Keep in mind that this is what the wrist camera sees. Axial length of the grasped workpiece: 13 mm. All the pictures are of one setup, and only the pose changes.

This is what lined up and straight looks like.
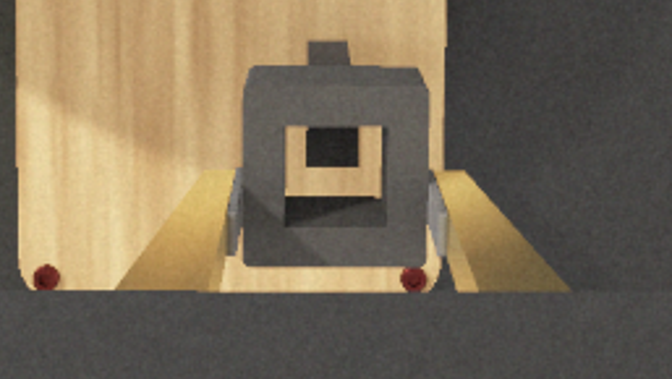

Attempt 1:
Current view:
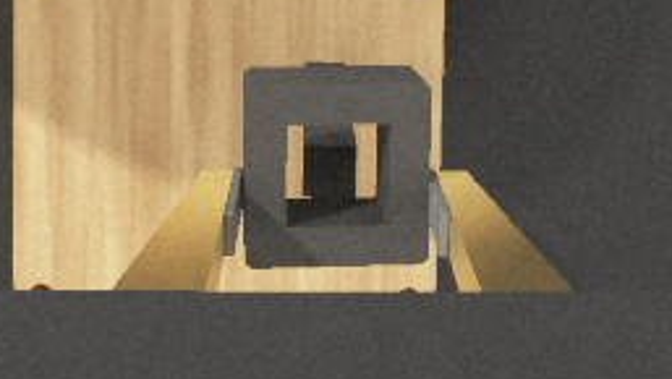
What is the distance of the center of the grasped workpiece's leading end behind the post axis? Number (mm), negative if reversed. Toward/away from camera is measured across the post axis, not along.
-4
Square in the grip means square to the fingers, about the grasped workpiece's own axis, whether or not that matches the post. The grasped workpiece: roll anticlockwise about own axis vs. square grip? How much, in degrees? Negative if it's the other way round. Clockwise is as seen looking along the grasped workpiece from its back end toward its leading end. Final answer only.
0
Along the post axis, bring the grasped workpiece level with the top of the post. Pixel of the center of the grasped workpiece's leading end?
(328, 143)

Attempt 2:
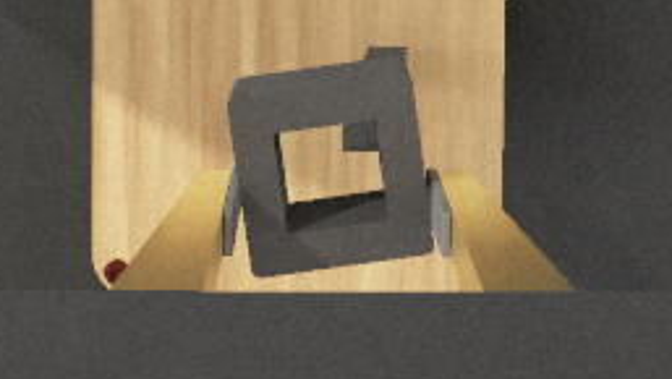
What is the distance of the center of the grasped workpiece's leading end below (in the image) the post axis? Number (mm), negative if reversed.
1
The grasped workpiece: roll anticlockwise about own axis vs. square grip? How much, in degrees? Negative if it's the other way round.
8
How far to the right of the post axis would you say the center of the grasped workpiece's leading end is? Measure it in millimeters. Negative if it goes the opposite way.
-5
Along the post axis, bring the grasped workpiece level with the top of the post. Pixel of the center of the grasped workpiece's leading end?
(336, 134)

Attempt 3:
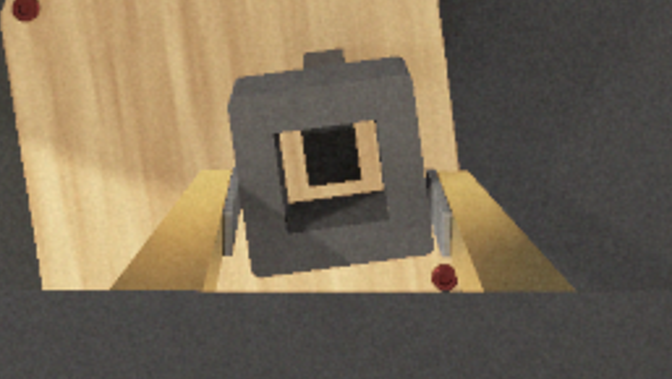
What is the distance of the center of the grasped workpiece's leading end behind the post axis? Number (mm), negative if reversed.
-1
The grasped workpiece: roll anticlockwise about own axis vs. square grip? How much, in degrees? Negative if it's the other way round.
8
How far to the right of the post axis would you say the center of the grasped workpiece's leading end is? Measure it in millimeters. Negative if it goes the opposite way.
0
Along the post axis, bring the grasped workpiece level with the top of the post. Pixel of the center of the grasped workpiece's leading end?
(329, 147)

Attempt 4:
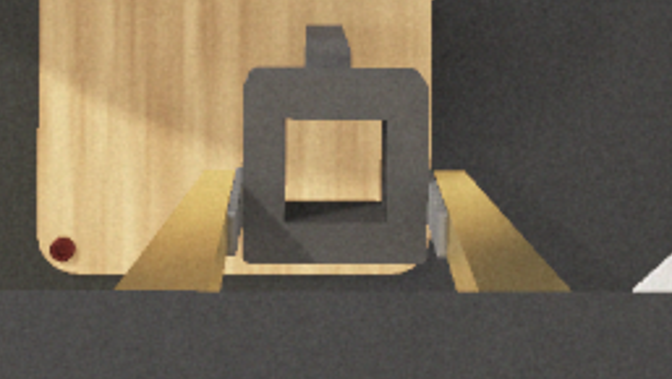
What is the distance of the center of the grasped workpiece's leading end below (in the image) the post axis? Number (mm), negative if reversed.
8
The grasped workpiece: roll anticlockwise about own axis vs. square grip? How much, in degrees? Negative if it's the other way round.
0
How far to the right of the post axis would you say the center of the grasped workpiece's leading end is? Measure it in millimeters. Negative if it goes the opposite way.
0
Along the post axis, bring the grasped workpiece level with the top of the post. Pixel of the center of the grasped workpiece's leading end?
(330, 124)

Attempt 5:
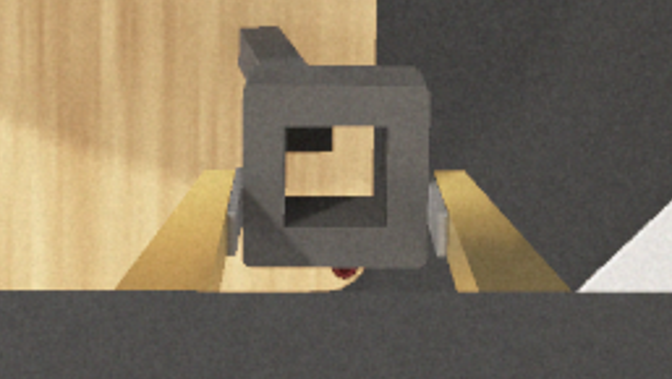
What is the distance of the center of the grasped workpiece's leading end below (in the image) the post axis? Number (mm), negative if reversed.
3
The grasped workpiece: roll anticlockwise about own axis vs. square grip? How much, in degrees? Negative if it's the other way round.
0
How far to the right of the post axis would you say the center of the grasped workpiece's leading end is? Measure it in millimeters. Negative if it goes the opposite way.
3
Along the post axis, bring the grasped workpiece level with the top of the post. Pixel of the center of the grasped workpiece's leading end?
(330, 145)

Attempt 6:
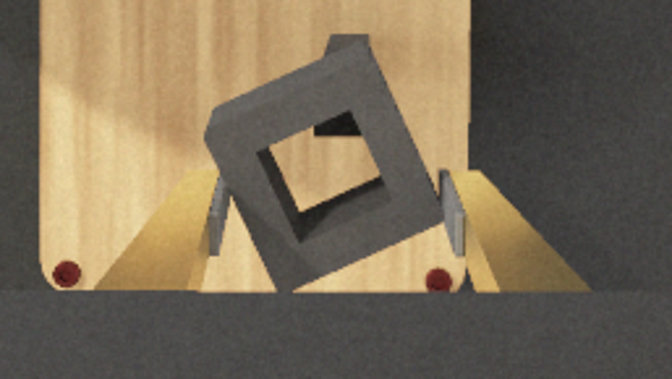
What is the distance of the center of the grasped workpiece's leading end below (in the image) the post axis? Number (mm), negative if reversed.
5
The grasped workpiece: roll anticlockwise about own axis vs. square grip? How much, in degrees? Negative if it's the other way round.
25
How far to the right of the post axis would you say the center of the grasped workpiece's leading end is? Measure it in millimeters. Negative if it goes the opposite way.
-2
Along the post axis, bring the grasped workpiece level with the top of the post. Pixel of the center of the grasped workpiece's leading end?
(324, 146)

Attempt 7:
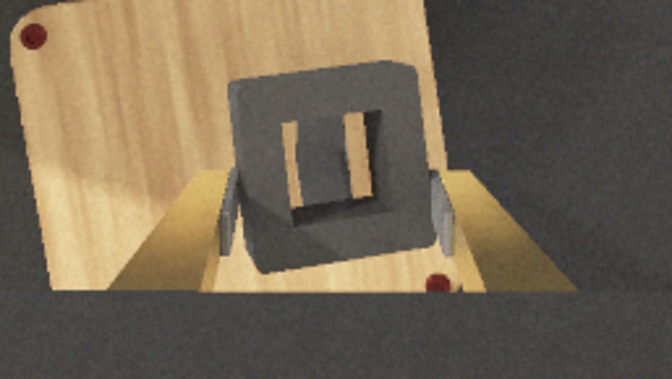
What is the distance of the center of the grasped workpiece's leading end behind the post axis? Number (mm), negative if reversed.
-7
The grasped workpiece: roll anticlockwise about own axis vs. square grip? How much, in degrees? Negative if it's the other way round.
7
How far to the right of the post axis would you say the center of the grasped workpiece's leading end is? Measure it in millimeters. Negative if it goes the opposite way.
0
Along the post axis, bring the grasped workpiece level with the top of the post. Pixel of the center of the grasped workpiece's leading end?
(319, 134)
